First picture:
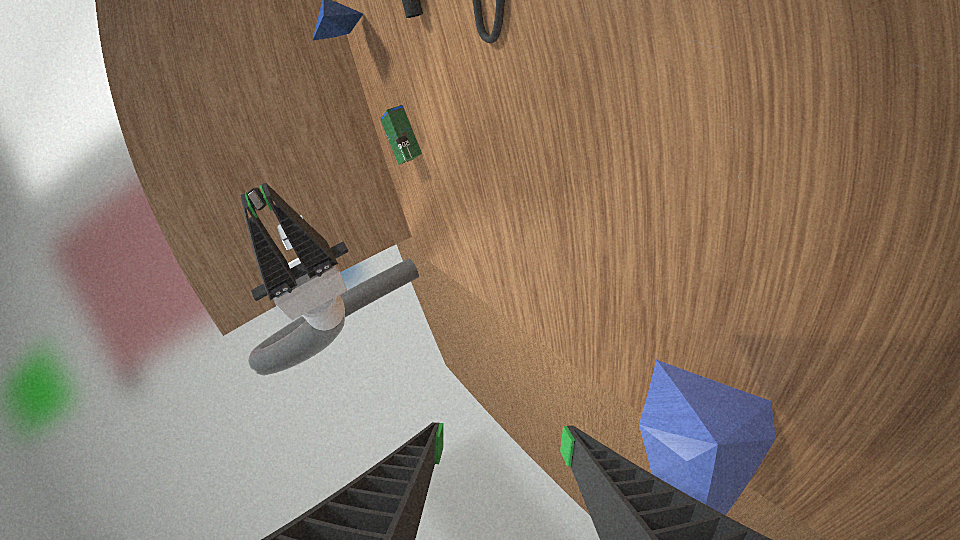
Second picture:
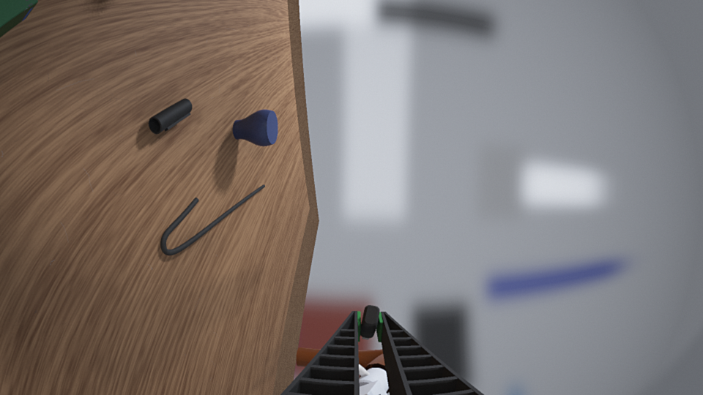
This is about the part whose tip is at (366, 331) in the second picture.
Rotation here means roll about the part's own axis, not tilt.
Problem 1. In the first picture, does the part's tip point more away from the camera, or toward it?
Toward
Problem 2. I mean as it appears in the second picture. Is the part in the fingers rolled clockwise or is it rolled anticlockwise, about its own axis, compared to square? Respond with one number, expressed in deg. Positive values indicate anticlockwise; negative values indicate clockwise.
-10
